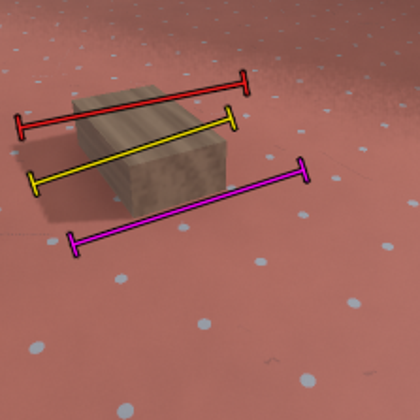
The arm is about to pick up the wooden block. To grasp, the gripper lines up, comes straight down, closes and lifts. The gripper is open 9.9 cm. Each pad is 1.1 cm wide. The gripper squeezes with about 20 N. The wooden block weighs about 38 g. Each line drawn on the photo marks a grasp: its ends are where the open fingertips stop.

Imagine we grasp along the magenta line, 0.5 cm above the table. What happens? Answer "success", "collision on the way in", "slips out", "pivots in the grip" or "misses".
misses
